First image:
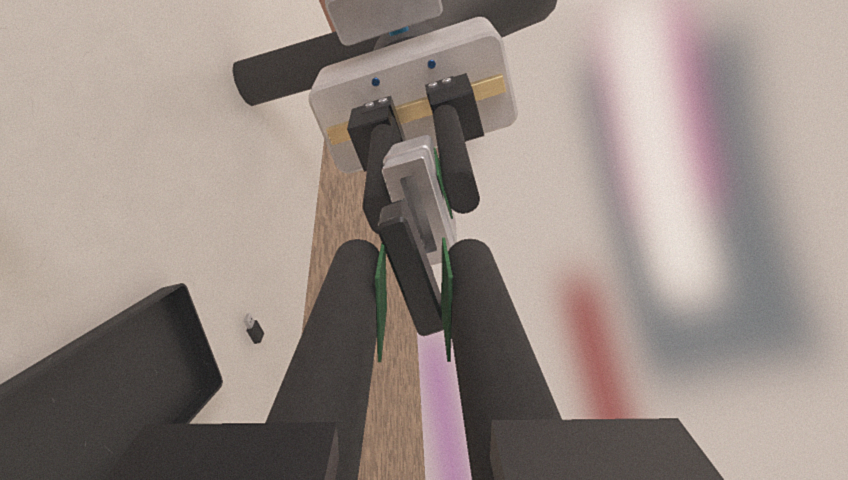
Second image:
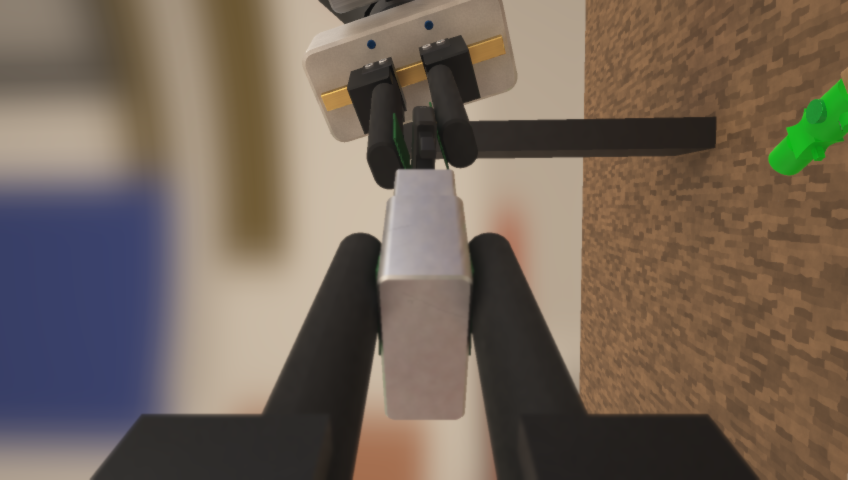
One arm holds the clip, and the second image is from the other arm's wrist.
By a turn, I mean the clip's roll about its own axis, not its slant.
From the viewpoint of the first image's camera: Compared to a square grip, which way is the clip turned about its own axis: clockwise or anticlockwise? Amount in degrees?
19 degrees anticlockwise
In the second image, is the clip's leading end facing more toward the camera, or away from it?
toward
